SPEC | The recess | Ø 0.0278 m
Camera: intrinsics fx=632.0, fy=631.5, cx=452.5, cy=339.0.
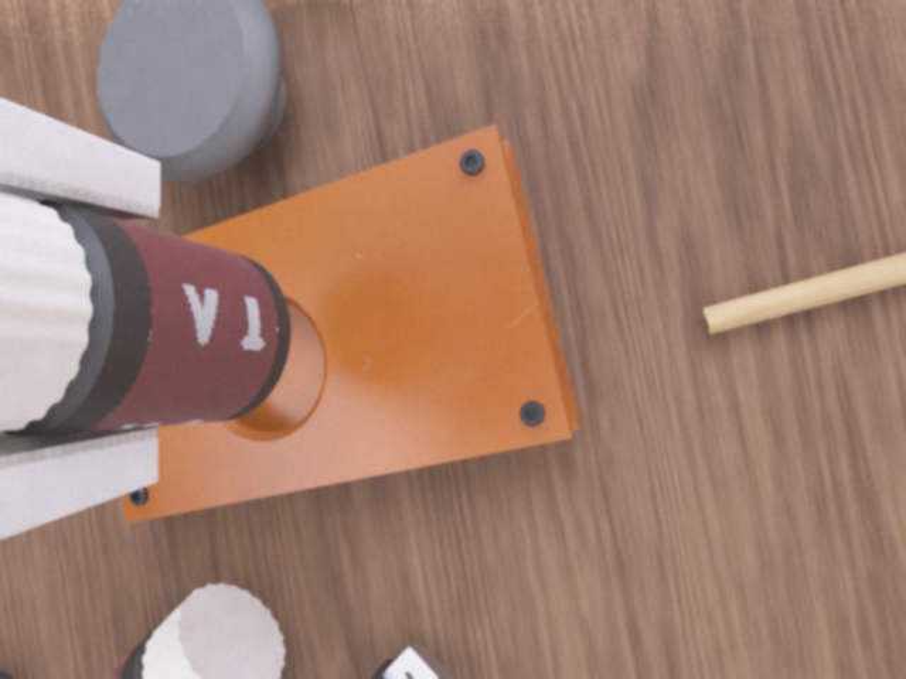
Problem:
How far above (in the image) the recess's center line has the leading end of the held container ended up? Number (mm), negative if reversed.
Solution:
5.4
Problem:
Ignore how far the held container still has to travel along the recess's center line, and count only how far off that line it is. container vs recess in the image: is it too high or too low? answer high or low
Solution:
high
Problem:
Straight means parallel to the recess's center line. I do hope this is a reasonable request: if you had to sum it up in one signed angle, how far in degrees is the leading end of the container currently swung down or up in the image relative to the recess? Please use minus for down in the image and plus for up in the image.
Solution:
-5°
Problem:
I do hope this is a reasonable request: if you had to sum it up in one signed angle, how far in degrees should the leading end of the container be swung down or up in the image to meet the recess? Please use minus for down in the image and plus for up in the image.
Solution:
+5°
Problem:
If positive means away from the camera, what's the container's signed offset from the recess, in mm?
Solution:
-11.6 mm
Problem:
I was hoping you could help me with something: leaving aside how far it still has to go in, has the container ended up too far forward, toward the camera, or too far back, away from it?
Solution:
forward
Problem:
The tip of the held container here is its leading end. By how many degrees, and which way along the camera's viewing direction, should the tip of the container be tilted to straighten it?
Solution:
2° away from the camera
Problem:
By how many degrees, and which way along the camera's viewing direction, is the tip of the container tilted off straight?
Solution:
2° toward the camera
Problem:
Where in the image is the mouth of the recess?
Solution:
(259, 365)
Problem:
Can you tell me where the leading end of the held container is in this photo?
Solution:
(228, 337)
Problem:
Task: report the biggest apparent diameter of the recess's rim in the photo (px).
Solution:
137 px
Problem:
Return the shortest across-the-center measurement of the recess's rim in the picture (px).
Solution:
116 px
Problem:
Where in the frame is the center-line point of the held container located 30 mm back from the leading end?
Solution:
(51, 319)
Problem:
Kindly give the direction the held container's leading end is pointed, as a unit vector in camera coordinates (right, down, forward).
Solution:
[0.36, 0.07, 0.93]
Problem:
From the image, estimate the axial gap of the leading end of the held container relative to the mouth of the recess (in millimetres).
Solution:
24.2 mm
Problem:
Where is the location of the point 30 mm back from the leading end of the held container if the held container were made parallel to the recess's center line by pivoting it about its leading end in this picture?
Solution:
(60, 339)
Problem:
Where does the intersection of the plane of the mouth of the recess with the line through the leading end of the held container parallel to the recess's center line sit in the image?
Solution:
(308, 336)
